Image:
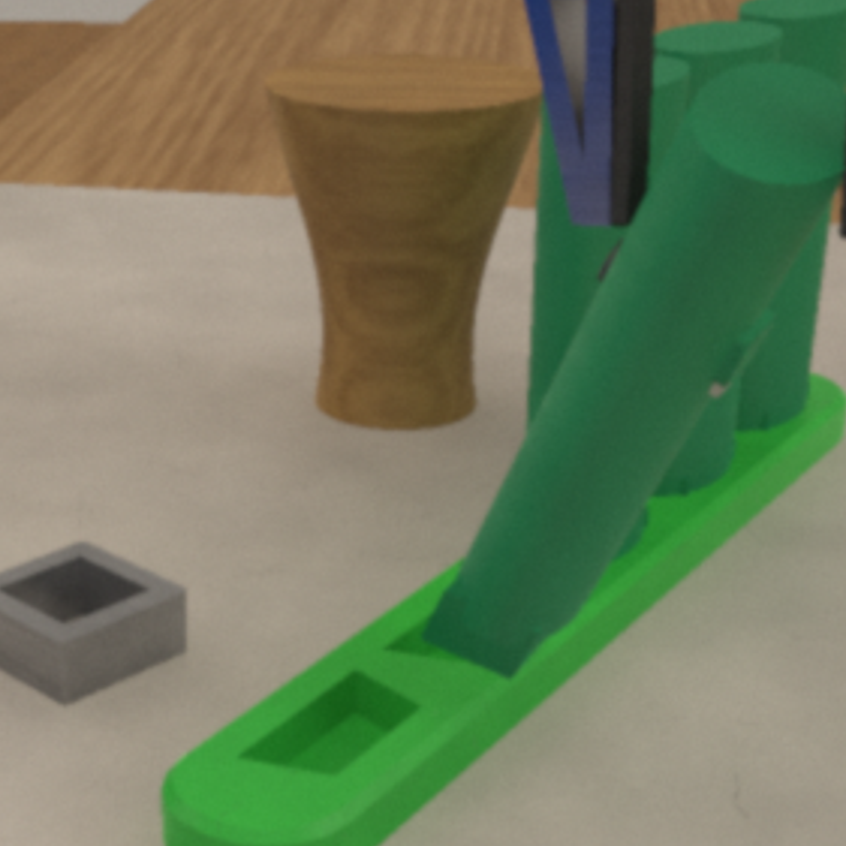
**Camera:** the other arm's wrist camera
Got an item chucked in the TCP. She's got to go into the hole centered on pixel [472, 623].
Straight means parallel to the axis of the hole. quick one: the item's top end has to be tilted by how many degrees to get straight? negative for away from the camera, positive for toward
-17°
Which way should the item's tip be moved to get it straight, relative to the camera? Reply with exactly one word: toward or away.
toward
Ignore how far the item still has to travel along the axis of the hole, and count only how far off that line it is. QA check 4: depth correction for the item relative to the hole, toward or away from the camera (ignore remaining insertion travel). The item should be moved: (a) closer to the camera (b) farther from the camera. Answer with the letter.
b
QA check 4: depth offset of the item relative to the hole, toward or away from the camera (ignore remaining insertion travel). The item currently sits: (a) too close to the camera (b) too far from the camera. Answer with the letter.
a
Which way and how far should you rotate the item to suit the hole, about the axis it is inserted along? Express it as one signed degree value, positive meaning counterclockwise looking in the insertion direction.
-4°
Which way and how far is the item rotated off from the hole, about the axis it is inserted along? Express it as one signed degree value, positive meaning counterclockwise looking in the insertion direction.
+4°
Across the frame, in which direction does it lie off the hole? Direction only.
right
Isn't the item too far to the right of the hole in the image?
Yes
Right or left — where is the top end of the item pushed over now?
It is pushed over to the right.
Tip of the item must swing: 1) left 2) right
2
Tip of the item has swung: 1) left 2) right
1
